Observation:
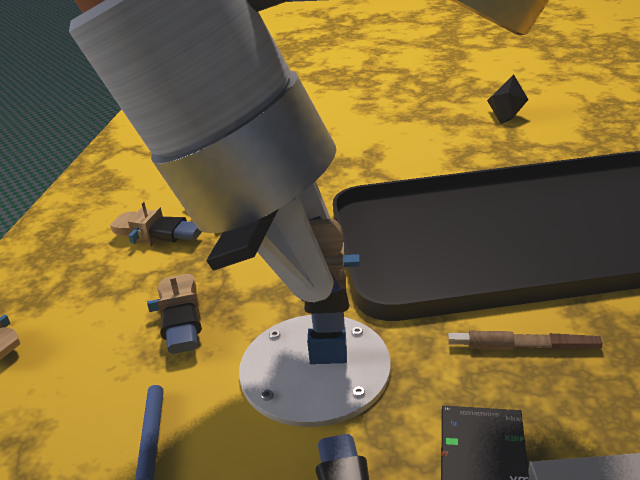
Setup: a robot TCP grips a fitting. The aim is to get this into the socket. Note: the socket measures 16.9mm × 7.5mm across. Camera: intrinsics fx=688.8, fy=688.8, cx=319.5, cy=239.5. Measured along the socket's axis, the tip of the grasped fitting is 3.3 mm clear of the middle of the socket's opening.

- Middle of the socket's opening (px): x=326, y=333
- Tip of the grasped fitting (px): x=328, y=328
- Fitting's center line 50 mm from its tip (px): x=320, y=247
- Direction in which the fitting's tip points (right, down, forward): [0.08, 0.83, 0.55]
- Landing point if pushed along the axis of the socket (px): x=329, y=332
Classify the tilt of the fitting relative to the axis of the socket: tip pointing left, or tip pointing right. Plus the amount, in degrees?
0 deg
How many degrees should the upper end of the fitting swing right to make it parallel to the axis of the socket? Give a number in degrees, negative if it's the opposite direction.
0
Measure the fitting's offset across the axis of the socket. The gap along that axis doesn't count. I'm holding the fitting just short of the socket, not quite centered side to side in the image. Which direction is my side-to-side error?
Rightward.
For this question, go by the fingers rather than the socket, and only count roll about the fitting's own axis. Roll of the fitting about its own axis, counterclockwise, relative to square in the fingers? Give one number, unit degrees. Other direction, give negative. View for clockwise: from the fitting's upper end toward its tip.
11
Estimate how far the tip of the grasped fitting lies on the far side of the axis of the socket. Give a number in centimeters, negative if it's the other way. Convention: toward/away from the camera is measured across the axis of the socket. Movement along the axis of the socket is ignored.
0.05
